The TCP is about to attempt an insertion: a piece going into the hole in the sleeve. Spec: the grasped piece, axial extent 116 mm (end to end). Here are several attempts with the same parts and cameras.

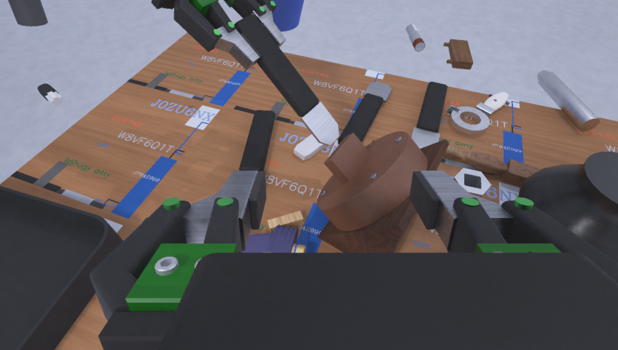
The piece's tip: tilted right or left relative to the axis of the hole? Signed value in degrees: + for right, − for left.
-2
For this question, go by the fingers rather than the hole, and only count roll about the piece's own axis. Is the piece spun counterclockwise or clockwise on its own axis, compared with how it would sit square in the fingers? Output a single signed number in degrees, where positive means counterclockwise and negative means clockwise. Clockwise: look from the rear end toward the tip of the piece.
-6
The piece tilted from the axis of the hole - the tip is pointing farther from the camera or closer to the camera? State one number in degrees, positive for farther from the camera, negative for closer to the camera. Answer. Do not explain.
-1
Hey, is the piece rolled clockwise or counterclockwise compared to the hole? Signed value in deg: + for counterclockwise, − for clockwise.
0
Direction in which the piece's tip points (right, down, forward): [0.62, 0.76, 0.20]

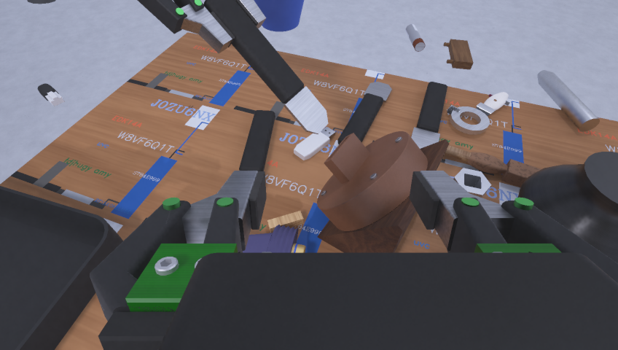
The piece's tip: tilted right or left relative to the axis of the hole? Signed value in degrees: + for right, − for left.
0
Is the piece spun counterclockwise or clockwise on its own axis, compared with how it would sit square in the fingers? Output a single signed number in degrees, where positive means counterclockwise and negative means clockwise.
0
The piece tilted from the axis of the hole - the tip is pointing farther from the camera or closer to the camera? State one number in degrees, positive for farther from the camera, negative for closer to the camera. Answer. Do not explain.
0
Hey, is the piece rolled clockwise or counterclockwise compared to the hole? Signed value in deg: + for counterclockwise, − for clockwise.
0
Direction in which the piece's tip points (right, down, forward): [0.65, 0.73, 0.21]

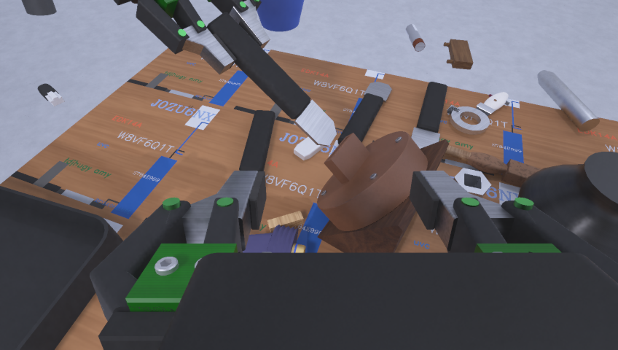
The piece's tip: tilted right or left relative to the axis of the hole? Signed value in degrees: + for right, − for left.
+5
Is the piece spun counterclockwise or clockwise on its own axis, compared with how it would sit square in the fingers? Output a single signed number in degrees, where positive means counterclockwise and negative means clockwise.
0
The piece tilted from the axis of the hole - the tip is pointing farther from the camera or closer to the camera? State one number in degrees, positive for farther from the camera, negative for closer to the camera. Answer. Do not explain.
+4
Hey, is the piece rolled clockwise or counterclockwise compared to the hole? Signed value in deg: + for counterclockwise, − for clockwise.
+2
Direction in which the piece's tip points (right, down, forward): [0.70, 0.66, 0.27]

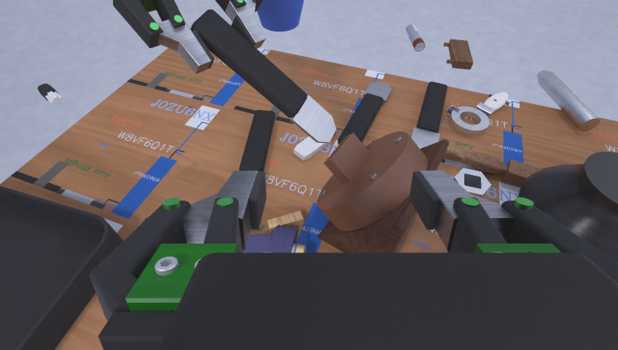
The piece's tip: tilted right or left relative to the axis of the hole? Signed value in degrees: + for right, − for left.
+8
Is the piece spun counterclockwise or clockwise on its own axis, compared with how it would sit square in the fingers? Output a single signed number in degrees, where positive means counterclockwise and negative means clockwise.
+6
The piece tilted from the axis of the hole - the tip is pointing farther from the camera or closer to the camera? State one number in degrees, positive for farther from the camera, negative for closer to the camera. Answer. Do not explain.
+7
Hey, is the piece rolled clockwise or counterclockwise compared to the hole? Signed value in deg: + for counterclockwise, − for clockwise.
+1
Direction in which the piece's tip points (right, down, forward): [0.74, 0.59, 0.30]

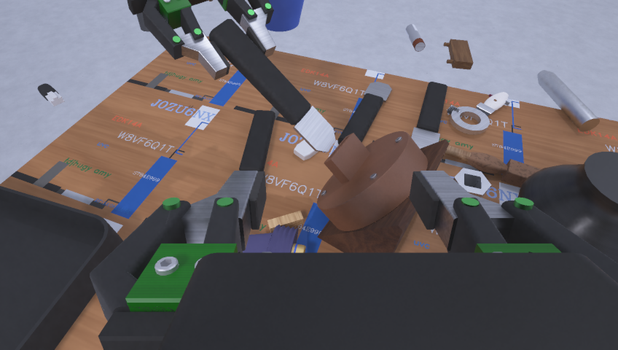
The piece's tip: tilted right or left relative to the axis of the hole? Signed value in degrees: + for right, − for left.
+3
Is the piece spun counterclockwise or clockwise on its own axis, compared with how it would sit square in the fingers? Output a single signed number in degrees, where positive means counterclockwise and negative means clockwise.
+10
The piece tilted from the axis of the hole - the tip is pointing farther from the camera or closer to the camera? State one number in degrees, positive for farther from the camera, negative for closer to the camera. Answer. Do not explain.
+3
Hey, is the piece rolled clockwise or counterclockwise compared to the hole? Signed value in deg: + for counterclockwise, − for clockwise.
0
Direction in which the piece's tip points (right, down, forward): [0.69, 0.68, 0.25]

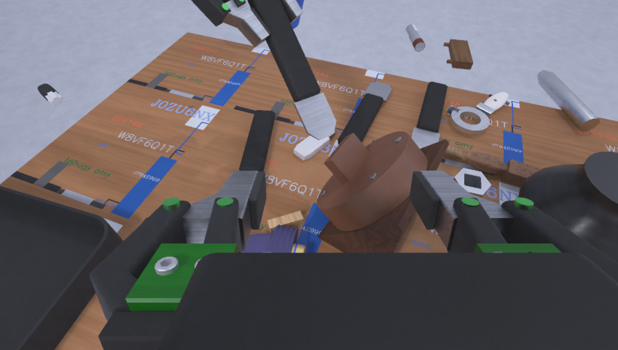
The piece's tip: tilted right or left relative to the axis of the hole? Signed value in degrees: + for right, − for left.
-15
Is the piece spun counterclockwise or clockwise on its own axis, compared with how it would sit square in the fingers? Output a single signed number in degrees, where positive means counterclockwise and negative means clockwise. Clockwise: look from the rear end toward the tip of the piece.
-10
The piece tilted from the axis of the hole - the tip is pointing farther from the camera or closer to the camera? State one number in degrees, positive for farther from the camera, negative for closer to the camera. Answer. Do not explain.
-11
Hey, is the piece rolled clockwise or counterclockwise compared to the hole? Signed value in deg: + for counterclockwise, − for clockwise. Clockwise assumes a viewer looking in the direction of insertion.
-10
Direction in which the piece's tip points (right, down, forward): [0.42, 0.91, 0.05]
